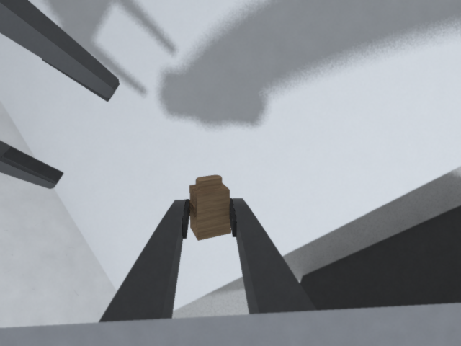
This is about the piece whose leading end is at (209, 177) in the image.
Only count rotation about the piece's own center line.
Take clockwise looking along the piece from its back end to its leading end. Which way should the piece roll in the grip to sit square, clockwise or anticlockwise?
anticlockwise

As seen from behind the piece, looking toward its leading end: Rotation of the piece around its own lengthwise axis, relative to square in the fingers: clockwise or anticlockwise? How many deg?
clockwise, 19 degrees
